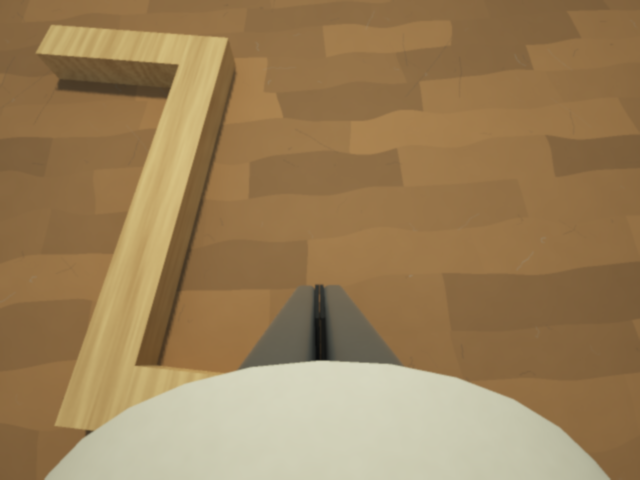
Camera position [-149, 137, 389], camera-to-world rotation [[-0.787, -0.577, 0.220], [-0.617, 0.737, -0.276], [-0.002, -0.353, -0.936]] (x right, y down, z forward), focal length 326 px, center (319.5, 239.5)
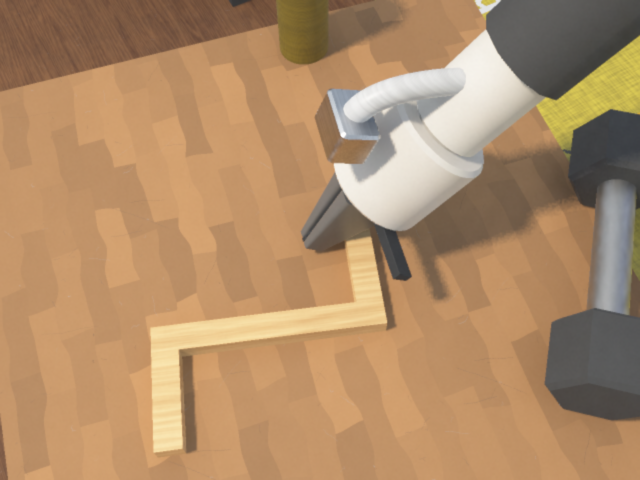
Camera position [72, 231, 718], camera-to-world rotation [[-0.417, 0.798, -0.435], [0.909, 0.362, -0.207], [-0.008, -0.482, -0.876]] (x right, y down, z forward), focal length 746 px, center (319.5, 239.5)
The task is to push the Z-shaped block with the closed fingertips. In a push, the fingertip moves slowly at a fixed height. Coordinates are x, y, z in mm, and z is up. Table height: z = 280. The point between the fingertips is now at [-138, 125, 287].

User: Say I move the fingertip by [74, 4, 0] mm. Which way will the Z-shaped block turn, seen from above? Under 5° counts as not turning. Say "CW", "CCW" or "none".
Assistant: none
